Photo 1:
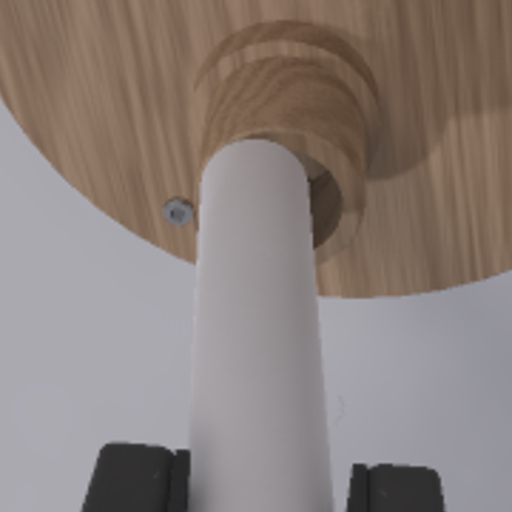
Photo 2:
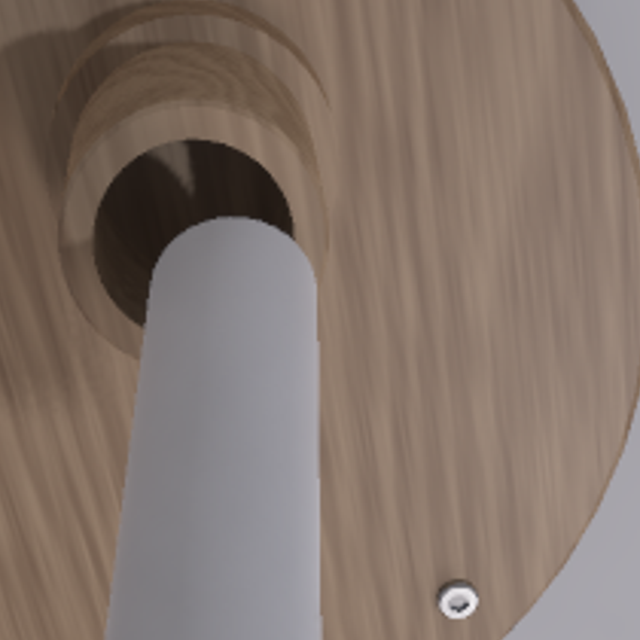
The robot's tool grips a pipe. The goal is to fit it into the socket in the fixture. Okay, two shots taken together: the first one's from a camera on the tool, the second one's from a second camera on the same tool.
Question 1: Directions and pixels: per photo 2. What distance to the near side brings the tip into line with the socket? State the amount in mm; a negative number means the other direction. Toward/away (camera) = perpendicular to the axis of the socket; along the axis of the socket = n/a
+3.4
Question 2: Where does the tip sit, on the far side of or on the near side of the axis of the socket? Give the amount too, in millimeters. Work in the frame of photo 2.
Far side, 3.4 mm
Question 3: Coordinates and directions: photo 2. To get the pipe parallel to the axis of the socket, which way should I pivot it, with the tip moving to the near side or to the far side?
Far side
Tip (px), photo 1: (254, 189)
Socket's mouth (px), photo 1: (279, 204)
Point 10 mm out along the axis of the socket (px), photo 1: (275, 252)
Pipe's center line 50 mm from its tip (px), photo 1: (258, 421)
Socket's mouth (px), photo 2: (193, 244)
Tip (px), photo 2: (233, 297)
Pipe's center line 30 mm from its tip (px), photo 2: (219, 532)
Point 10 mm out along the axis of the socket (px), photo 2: (194, 292)
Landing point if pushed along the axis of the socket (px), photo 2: (232, 286)
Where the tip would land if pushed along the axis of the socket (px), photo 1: (255, 178)
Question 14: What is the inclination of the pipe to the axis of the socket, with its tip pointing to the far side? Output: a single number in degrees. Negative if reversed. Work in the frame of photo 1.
+8
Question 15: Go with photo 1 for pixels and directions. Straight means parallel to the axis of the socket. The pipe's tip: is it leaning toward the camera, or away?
away
